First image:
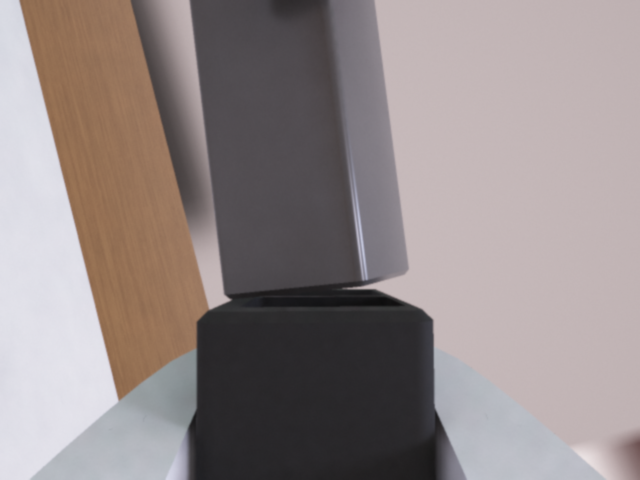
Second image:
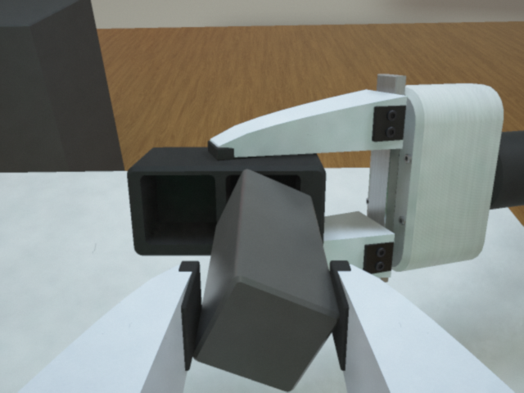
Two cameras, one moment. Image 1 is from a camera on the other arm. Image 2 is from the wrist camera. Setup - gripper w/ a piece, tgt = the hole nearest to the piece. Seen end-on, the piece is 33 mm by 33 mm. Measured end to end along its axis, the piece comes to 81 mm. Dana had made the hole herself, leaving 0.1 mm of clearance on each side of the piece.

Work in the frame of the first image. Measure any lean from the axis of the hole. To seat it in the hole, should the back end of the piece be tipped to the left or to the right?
right
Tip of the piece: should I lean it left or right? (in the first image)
Left.
